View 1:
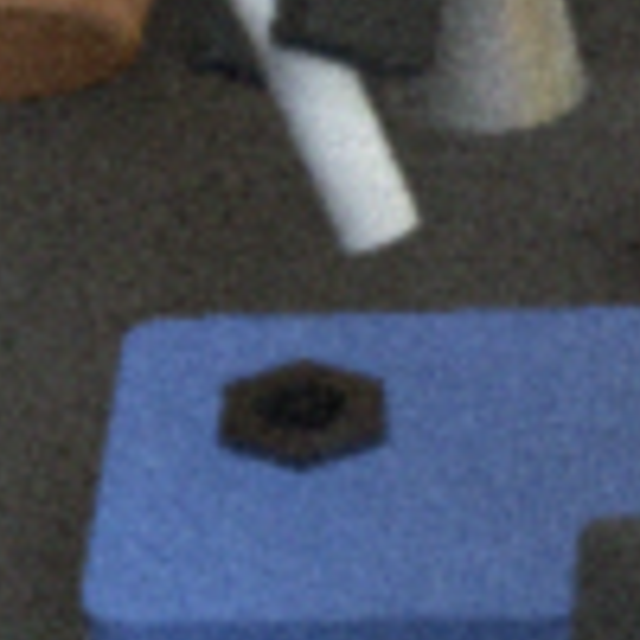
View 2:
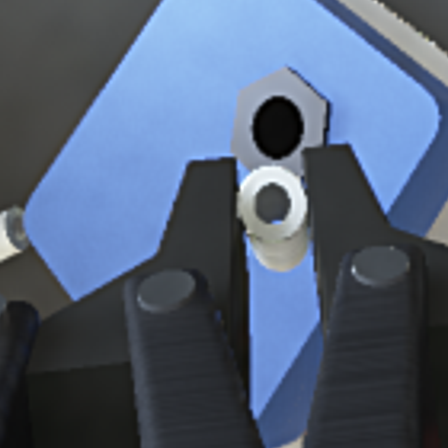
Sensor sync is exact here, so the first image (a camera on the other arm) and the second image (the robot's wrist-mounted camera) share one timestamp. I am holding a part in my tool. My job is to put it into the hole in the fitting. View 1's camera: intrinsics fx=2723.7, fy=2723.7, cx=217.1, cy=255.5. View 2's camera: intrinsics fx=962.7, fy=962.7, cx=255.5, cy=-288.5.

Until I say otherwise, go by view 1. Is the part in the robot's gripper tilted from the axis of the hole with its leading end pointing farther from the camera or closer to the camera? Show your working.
If it were straight, the part would be seen about 62° from end-on
It's seen about 78° from end-on
Its tail end leans 78 - 62 = 16° farther from the camera, so its leading end points closer to the camera
Answer: closer
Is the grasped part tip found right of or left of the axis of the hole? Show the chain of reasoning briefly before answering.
Leading end at (380, 234), hole at (302, 406)
Gap along the axis ≈ 9.6 mm
Pushed straight in, it lands at (384, 330)
Its miss has a component of 85.2 px right
Scale that way ≈ 11.57 px/mm
Offset = 85.2 / 11.57 = 7.4 mm
Answer: right
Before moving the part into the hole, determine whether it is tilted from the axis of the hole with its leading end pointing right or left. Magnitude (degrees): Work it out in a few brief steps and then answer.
Leading end at (380, 234)
10 mm back along its center line: (334, 130)
If it were straight, that would be at (377, 130)
The difference has a component of 42.2 px left
At about 11.71 px/mm, that's 42.2 / 11.71 = 3.6 mm
Its tail end leans asin(3.6 / 10) = 21° that way, so its leading end points right
Answer: right, 21°
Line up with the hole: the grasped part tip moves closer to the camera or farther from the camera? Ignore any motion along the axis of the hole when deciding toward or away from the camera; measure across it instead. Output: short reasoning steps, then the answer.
View 1: leading end at (380, 234), hole at (302, 406)
View 2: leading end at (280, 238), hole at (277, 127)
Let g be the gap along the axis, d the offset away from view 1's camera, and s the offset to the right in view 1
s ≈ 7.4 mm
In view 1 it looks 14.5 mm out along the axis: 0.85 g + 0.52 d - 0.01 s = 14.5
In view 2 it looks -2.3 mm out along the axis: 0.46 g - 0.79 d + 0.4 s = -2.3
Solving: g = 9.6 mm, d = 12.3 mm
Answer: closer
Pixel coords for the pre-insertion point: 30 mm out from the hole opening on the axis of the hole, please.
(285, 84)
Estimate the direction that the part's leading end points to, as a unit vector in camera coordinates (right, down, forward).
[0.41, 0.89, 0.19]
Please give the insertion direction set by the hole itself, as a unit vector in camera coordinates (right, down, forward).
[0.06, 0.88, 0.47]
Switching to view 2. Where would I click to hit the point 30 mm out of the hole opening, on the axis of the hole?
(156, 105)
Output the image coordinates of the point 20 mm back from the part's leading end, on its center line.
(274, 211)
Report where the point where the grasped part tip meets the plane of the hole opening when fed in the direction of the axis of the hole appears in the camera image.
(314, 237)
